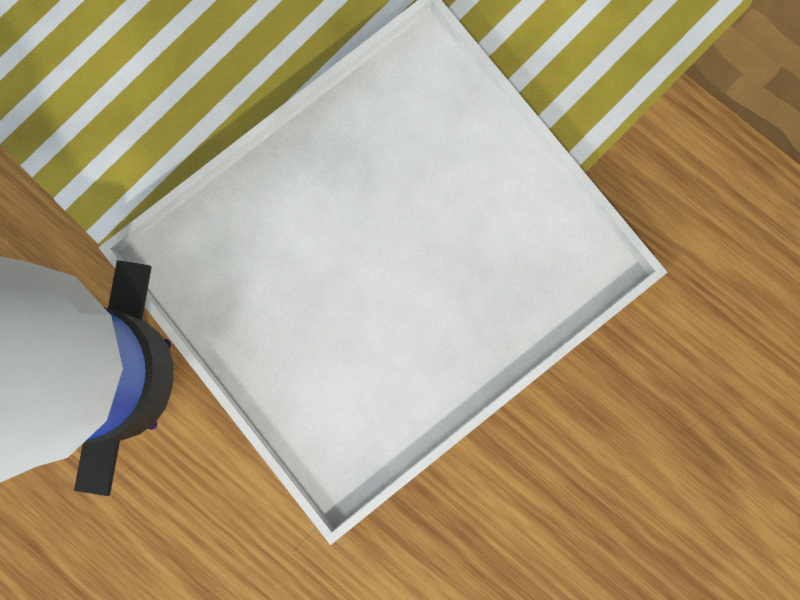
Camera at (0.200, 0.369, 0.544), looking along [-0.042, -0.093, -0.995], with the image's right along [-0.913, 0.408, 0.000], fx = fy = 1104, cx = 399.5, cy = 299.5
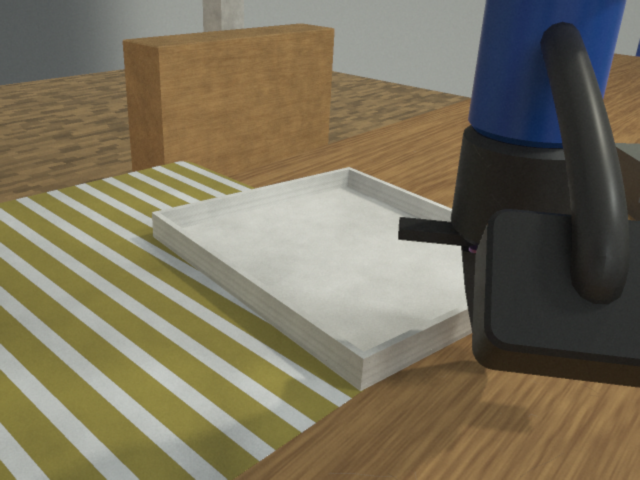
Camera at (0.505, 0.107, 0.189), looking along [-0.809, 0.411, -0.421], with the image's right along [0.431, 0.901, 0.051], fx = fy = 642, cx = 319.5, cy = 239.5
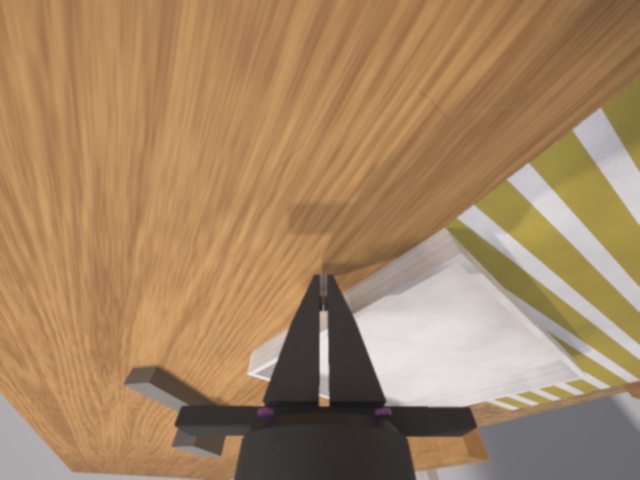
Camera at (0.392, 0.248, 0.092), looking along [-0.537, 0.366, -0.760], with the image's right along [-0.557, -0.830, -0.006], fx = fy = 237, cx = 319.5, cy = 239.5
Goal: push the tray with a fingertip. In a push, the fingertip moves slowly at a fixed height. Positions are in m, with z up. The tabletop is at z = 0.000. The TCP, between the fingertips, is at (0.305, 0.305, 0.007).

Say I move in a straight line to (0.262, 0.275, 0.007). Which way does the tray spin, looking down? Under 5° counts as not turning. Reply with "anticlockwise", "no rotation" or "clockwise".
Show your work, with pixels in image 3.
The push goes from (323, 281) to (403, 303).
In image 3, it goes mostly right.
The center of mass is at (412, 357). Projected to the push's height, it's at (413, 361).
The push's line passes above the center of mass.
Pushing right, above the center of mass, turns it clockwise.
Answer: clockwise

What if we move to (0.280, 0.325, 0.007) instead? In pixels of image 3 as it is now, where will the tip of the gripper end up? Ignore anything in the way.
(318, 313)

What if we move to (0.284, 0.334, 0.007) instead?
(303, 315)

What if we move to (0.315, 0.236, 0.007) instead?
(445, 212)
